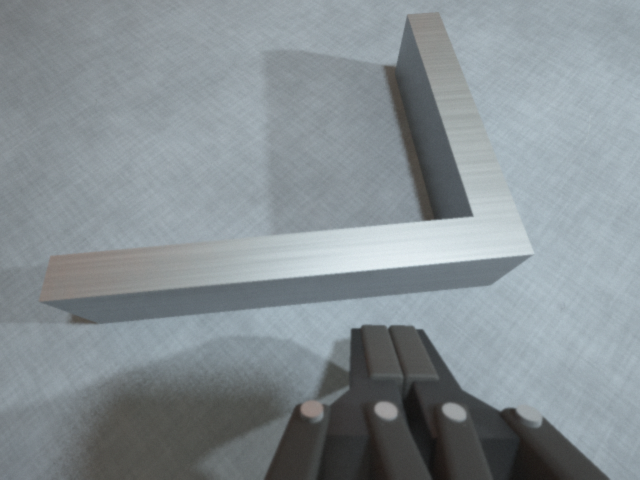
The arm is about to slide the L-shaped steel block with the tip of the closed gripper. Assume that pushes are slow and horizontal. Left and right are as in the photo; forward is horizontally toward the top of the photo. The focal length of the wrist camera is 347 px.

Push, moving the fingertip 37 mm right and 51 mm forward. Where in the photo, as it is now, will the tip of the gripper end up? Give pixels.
(471, 212)

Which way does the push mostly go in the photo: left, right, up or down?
up

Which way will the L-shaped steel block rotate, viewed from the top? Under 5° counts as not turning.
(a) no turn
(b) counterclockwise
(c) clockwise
b
